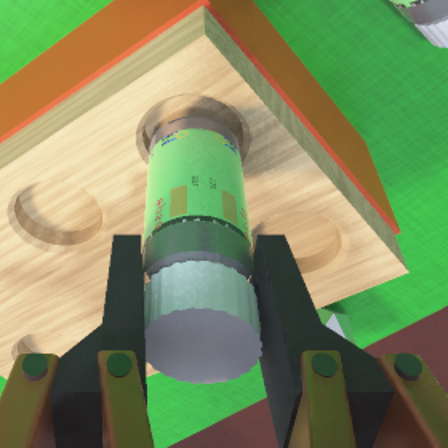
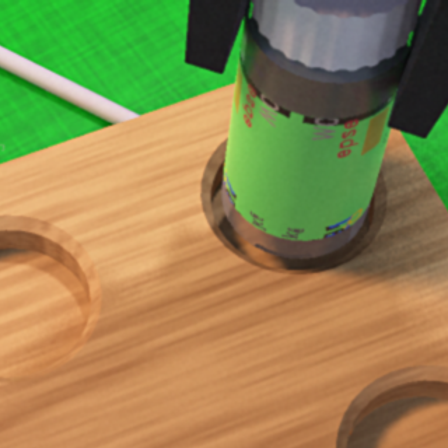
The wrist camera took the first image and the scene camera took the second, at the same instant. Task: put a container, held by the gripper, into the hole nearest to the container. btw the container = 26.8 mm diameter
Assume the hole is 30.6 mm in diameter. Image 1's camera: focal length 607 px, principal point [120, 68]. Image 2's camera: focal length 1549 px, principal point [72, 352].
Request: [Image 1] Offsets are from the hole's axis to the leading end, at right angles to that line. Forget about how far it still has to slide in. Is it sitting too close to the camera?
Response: No
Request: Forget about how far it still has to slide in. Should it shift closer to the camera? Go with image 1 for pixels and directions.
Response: Yes
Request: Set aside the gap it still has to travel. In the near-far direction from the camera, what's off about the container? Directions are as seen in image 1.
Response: It's too far from the camera.
